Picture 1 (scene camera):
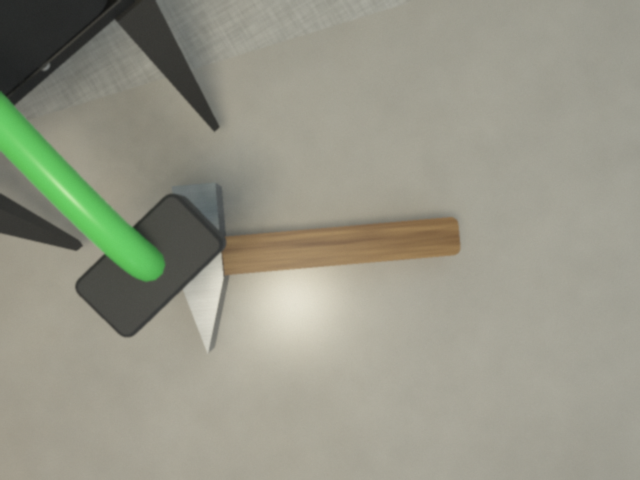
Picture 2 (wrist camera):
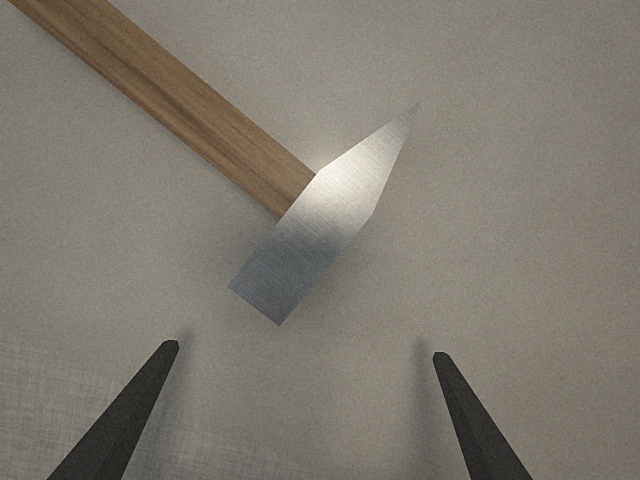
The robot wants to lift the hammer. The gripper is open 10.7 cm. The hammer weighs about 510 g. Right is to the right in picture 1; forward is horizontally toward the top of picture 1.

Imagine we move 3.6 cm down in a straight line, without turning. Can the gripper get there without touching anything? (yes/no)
no
